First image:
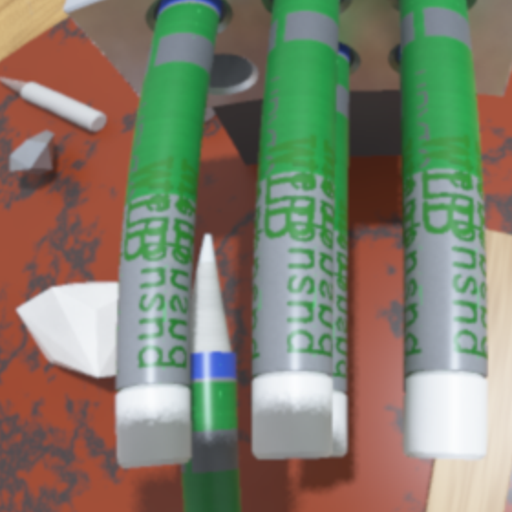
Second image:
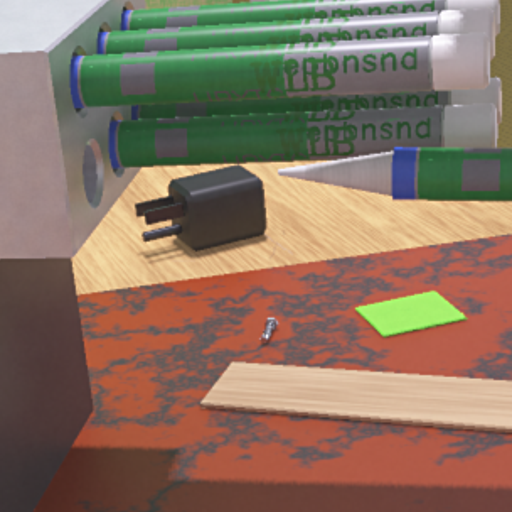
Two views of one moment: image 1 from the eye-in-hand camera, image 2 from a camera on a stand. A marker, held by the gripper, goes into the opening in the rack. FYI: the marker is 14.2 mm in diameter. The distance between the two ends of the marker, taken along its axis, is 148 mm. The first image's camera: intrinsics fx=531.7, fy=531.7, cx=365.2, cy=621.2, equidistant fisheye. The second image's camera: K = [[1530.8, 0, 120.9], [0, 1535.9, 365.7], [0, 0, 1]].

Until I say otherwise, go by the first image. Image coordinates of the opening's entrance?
(220, 75)
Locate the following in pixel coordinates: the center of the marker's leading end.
(208, 235)
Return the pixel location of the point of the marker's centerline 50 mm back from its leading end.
(208, 429)
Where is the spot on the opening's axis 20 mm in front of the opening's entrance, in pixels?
(214, 127)
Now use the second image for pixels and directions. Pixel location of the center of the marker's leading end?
(278, 172)
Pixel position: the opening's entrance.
(93, 173)
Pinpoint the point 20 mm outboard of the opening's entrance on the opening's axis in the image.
(161, 171)
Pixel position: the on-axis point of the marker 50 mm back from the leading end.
(462, 174)
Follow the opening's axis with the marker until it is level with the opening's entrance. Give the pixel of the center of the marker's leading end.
(94, 178)
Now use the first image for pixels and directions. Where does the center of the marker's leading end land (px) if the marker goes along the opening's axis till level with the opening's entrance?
(222, 78)
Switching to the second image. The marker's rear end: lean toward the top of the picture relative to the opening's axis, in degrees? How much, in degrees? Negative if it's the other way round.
-3
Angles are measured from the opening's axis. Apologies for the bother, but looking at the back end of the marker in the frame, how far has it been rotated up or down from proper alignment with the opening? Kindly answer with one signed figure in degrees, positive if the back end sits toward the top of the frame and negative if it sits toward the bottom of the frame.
-3°
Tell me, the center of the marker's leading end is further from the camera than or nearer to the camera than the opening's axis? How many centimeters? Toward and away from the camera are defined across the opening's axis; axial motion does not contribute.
Further, 0.05 cm
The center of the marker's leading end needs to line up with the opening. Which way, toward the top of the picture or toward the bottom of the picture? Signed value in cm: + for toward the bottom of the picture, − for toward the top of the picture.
-0.15
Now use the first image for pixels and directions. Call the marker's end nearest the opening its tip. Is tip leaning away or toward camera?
toward
